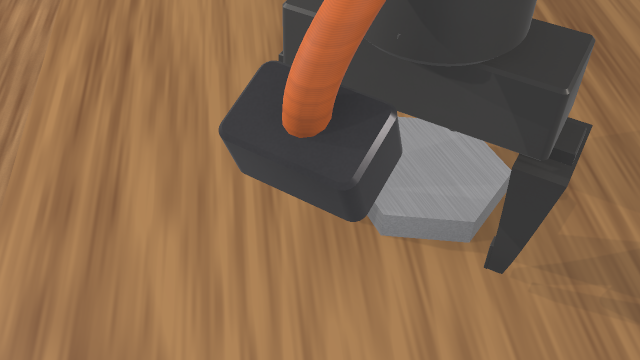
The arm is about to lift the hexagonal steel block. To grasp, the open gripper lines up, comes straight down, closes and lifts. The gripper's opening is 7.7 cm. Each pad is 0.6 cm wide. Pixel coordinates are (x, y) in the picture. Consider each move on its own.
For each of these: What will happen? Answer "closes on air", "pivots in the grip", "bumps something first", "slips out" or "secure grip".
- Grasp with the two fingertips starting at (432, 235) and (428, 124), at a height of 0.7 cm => secure grip
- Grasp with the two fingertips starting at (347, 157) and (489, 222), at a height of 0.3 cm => secure grip
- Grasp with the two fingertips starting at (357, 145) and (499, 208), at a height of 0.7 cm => secure grip
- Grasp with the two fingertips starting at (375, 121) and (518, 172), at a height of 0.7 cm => slips out
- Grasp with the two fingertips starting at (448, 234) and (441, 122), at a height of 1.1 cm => secure grip
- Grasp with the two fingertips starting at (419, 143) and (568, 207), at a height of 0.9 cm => bumps something first
